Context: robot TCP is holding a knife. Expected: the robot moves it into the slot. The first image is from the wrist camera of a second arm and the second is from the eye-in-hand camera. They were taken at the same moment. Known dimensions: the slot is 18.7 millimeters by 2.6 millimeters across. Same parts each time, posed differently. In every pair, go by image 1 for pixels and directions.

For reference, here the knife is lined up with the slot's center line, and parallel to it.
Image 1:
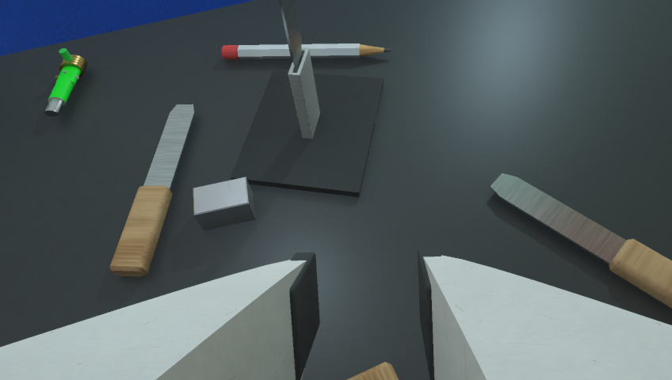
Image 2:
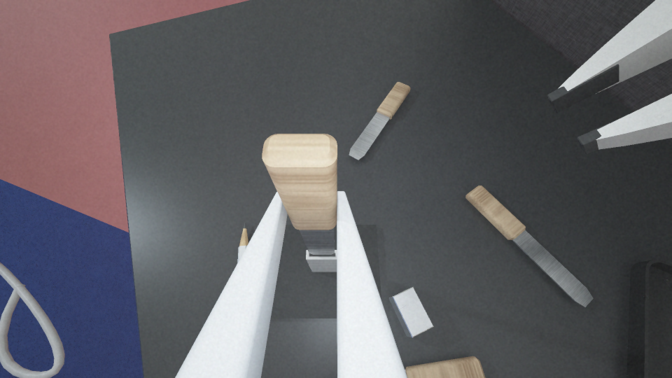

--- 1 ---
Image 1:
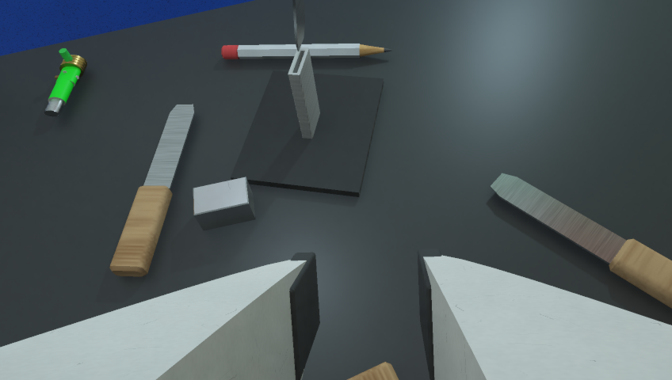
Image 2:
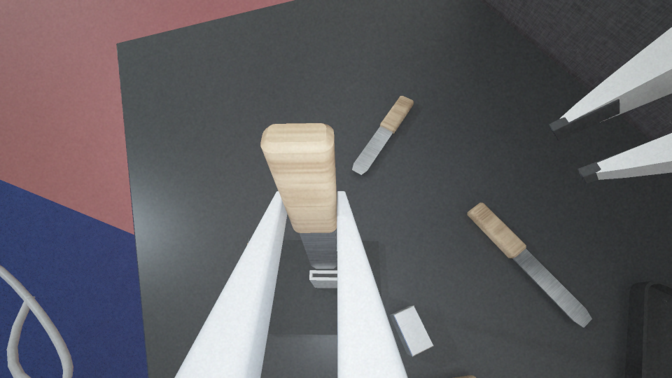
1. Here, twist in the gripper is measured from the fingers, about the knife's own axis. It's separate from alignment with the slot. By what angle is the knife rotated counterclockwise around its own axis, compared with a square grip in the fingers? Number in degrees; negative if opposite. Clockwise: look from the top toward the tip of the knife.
0
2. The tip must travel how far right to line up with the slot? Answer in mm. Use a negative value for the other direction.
-3
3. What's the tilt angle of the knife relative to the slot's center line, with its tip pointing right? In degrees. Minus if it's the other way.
-6
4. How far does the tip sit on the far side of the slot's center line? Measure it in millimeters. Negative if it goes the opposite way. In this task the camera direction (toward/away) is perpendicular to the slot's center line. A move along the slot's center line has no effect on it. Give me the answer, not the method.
-1
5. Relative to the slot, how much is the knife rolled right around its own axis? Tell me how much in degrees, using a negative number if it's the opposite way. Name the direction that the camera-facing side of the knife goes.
1
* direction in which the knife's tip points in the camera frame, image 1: [-0.02, 0.57, 0.82]
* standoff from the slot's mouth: 12 mm

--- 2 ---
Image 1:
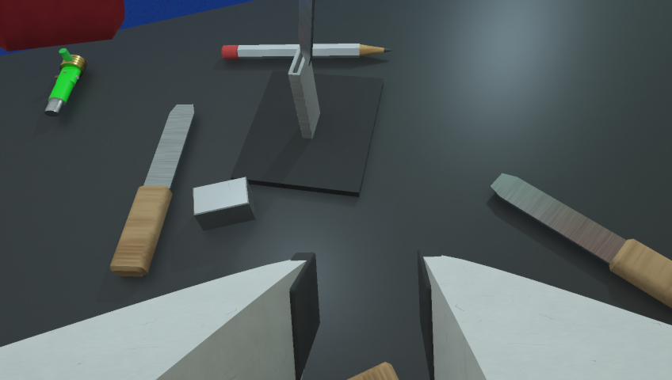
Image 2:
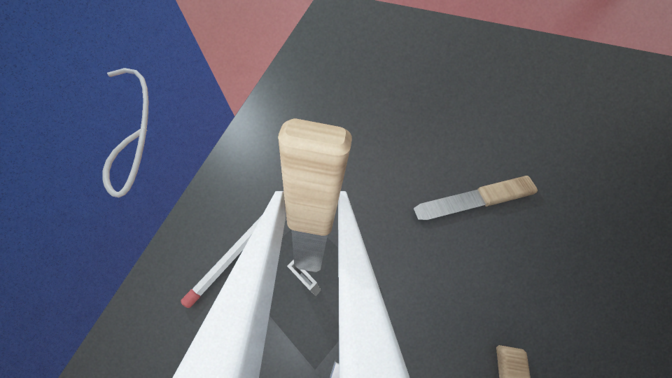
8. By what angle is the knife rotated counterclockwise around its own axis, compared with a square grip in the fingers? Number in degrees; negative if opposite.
-8
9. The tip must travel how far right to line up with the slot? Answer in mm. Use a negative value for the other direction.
-4
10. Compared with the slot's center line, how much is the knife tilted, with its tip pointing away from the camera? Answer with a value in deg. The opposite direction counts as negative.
3
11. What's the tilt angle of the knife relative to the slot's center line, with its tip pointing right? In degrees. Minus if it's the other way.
-9
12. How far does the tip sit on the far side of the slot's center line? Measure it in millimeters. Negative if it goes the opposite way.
-3
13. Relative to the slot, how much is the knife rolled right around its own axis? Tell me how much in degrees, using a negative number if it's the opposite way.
35
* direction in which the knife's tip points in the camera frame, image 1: [-0.07, 0.54, 0.84]
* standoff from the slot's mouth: 3 mm

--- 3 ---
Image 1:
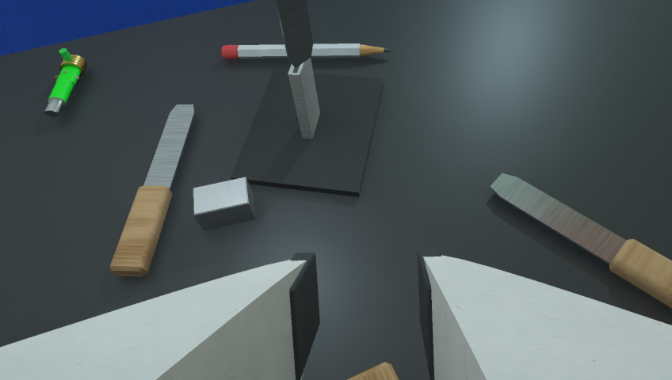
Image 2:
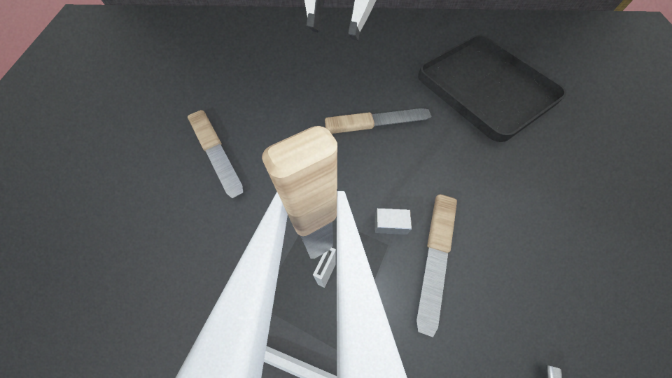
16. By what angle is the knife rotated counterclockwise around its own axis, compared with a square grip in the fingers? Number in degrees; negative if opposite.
30
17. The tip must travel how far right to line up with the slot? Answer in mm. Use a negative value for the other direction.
-2
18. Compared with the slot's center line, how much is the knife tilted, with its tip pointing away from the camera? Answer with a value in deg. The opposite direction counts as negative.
0
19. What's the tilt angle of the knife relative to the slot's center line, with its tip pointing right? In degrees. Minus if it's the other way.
0
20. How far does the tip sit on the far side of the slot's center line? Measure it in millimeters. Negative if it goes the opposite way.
-5
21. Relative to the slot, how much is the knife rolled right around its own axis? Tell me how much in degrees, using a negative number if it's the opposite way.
-34
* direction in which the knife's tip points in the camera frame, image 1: [0.10, 0.57, 0.81]
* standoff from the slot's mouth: 2 mm

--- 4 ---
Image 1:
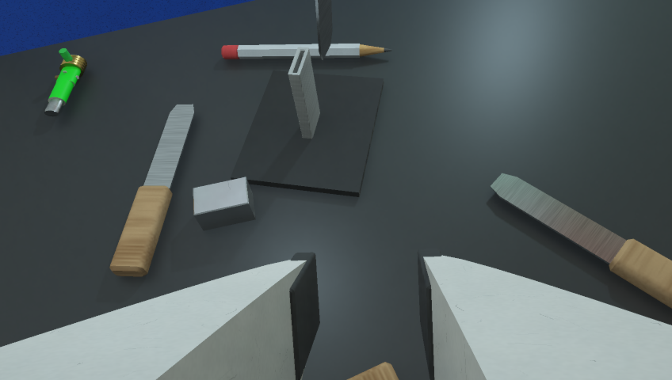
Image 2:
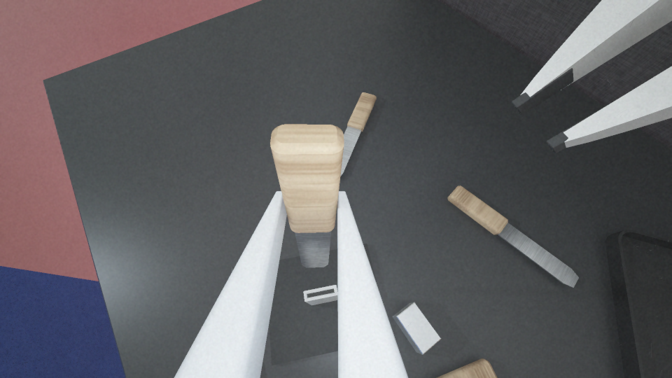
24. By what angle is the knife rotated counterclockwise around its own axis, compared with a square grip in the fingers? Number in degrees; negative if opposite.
3
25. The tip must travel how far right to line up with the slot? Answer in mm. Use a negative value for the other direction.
-16
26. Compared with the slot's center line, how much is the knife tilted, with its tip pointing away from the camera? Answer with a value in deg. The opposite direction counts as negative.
5
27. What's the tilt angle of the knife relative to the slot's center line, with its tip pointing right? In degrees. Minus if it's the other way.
-3
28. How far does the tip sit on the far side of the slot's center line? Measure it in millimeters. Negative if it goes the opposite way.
-5
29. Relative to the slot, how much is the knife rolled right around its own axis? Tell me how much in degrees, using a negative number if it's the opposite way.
-8
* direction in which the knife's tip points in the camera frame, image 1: [0.02, 0.50, 0.87]
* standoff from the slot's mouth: 6 mm
